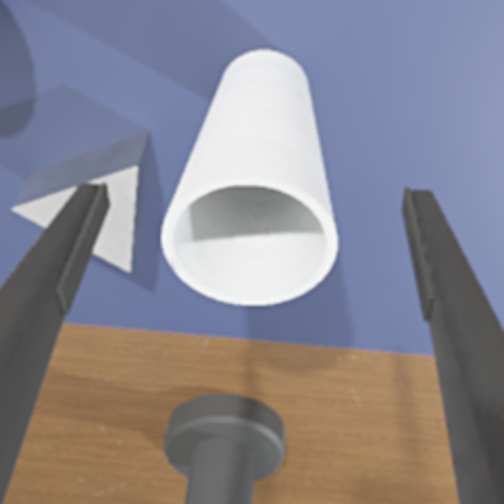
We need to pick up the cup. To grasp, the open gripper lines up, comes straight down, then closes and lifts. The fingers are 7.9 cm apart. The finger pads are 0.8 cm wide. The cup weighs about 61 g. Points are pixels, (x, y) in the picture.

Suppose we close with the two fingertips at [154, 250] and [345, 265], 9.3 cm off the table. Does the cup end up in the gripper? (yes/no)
no
